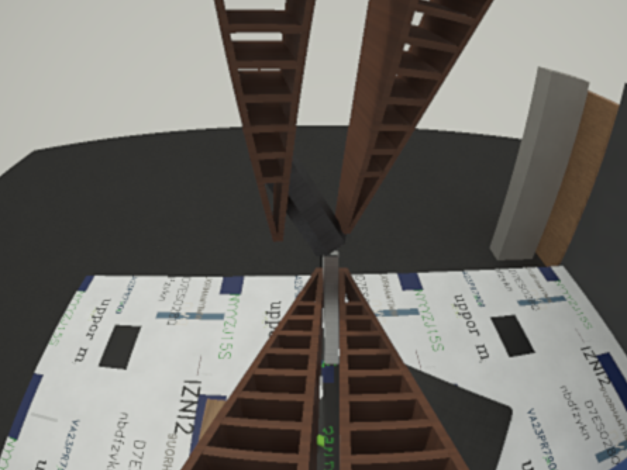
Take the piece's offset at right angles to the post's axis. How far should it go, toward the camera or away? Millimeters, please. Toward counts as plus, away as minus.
-3 mm
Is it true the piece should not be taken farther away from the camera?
No
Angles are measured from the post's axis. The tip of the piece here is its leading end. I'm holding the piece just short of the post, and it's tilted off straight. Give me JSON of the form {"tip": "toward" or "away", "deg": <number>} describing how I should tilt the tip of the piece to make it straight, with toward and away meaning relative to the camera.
{"tip": "toward", "deg": 10}
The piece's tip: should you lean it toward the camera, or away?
toward
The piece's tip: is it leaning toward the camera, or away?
away
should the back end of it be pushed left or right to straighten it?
right
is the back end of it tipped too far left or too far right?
left
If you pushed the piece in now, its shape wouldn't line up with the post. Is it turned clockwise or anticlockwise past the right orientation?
It's turned anticlockwise past it.
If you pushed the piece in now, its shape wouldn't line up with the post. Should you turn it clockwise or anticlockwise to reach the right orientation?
Turn it clockwise.
